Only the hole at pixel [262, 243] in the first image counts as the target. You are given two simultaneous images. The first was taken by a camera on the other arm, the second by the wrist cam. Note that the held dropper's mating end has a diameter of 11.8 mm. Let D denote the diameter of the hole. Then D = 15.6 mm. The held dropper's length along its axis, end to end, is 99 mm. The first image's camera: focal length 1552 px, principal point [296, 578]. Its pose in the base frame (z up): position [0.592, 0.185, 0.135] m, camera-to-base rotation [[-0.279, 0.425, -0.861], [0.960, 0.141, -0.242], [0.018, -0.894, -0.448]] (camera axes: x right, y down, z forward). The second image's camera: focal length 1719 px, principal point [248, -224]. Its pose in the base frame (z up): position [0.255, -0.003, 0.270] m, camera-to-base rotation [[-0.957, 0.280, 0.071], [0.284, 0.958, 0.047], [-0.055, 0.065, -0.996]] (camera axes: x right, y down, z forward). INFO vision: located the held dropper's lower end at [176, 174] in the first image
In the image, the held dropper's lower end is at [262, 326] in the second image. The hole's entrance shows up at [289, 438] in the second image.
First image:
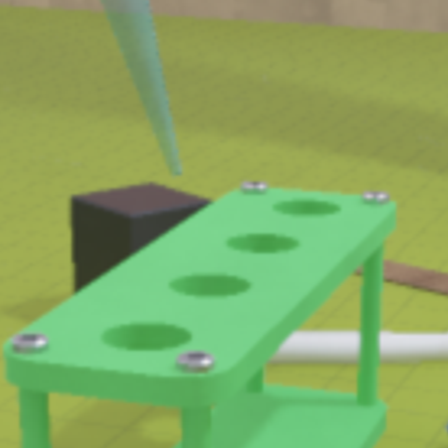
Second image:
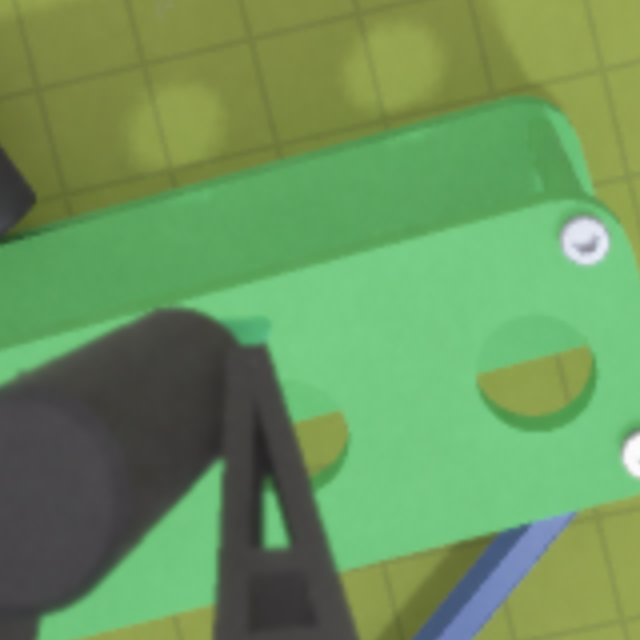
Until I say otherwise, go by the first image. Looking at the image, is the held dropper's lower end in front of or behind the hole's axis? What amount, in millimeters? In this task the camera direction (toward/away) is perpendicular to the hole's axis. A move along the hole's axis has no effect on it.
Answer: behind, 8.9 mm
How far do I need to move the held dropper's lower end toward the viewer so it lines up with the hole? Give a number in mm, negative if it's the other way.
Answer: 8.9
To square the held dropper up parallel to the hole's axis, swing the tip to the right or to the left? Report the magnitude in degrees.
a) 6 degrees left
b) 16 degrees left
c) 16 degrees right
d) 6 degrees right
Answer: b
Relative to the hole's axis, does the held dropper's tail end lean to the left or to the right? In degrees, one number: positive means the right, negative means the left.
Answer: -16
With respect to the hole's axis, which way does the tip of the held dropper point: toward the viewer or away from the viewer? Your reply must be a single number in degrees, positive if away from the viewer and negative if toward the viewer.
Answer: -3
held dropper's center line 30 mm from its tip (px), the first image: [132, 26]
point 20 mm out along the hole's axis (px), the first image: [263, 144]
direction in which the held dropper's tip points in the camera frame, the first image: [0.26, 0.88, 0.40]
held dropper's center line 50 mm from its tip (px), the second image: [175, 389]
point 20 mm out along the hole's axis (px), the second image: [284, 514]
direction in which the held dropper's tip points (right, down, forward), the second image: [0.17, 0.19, 0.97]
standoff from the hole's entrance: 11.9 mm
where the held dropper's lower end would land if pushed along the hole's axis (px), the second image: [266, 290]
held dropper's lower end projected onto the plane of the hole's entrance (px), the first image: [177, 231]
